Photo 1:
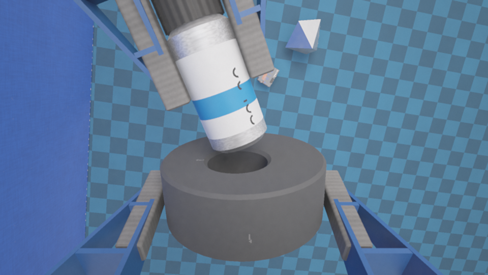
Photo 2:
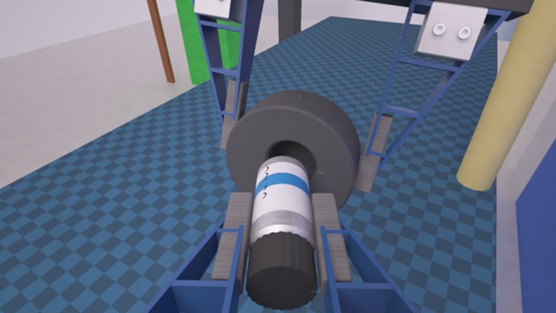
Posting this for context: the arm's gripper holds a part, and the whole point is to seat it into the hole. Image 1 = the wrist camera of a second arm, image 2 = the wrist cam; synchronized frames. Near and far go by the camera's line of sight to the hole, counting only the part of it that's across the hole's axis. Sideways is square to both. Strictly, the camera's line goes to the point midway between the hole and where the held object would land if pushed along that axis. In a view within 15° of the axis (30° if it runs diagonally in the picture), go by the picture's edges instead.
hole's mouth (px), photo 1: [237, 158]
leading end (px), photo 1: [241, 141]
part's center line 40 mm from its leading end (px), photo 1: [197, 29]
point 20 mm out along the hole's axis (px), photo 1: [235, 104]
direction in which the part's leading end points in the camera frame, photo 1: [0.34, 0.89, 0.30]
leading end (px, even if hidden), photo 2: [282, 174]
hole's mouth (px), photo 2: [290, 164]
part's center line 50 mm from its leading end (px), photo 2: [281, 277]
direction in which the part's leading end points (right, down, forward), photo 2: [0.02, -0.53, 0.85]
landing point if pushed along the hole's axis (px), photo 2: [286, 167]
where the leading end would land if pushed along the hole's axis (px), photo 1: [241, 156]
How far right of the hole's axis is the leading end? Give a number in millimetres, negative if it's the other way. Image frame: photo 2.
-0.9
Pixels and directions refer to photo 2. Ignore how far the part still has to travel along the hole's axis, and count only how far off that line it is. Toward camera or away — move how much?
2.1 mm toward the camera.
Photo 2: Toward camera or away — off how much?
2.1 mm away from the camera.
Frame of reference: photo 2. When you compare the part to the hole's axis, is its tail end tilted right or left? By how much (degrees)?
right, 17°
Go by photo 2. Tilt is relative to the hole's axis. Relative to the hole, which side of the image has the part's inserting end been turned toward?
Left
